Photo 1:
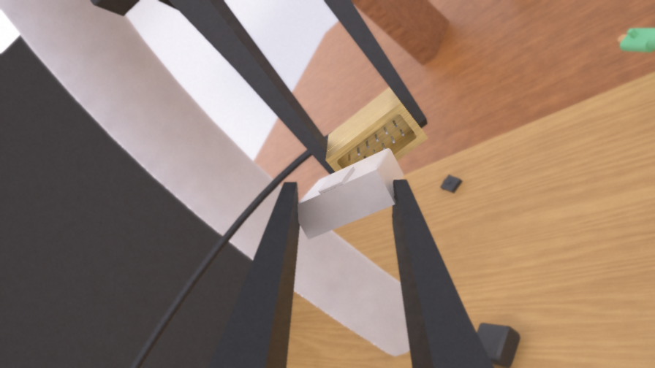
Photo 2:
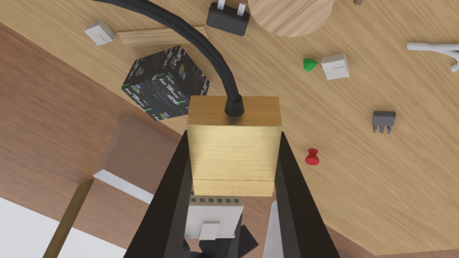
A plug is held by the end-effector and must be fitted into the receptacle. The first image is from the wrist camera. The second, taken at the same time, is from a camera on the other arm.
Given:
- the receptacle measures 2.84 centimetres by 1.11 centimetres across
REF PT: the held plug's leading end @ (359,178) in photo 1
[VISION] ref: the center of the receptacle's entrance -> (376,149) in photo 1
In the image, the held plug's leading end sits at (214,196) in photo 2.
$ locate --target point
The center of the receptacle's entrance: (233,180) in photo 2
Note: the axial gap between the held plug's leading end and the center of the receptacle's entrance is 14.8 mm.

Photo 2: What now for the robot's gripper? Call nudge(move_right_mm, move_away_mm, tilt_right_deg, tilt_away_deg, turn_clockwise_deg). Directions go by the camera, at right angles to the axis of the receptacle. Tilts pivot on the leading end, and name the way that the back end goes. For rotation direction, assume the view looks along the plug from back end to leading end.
nudge(8.8, -1.4, 13, 7, -10)
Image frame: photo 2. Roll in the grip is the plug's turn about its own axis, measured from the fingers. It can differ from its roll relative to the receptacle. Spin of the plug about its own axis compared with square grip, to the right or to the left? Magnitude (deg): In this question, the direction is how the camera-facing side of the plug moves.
Left, 28°
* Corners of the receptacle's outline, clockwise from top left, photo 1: (335,161), (399,112), (417,137), (354,184)
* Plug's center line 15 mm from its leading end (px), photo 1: (349,193)
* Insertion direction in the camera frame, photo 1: [0.03, -0.30, 0.95]
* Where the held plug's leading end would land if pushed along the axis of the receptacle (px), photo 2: (213,178)
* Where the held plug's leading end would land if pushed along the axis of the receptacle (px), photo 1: (358,166)
